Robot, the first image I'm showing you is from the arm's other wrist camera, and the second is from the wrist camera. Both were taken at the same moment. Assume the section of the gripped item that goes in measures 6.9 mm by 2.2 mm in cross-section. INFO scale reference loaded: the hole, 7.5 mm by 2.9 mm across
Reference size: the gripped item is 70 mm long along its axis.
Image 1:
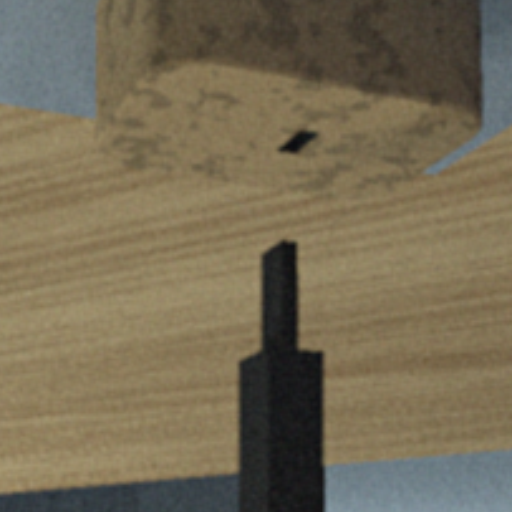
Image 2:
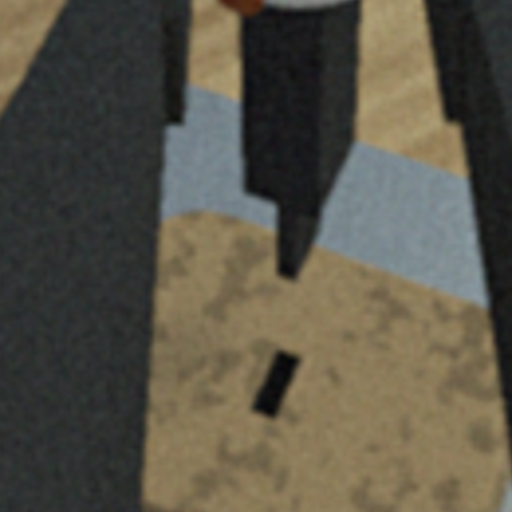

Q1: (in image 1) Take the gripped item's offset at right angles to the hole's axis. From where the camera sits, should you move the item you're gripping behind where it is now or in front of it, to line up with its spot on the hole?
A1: In front

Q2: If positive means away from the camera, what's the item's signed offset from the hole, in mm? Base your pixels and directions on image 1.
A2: +8 mm

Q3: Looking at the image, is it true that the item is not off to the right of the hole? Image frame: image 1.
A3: Yes

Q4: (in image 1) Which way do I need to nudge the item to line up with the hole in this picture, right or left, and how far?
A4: Right, 3 mm

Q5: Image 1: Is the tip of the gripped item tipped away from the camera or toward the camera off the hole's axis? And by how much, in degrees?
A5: 0 degrees

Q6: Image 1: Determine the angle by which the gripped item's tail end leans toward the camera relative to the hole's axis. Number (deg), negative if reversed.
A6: 0

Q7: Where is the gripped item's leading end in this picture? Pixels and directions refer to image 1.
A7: (279, 247)

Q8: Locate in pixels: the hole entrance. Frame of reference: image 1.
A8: (298, 142)

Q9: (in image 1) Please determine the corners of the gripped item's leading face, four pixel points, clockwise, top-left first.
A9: (260, 254), (282, 239), (297, 241), (276, 256)

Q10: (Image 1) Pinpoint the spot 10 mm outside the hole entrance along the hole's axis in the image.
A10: (298, 219)

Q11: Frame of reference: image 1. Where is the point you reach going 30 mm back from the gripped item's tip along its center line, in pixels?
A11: (280, 474)

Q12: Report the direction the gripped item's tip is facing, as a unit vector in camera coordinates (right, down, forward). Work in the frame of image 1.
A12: [-0.01, -1.00, 0.07]

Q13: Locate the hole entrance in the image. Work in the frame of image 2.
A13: (276, 383)

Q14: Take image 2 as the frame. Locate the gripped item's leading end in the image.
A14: (298, 253)

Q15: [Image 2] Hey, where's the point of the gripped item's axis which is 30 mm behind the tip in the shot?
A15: (301, 63)

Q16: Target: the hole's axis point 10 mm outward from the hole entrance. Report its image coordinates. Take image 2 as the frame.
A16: (276, 329)

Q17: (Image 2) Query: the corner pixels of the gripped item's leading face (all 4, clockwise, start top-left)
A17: (301, 222), (321, 229), (296, 284), (275, 277)

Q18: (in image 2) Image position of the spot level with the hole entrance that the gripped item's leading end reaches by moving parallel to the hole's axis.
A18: (297, 314)

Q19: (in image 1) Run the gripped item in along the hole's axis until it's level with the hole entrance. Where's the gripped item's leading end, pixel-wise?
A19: (278, 165)
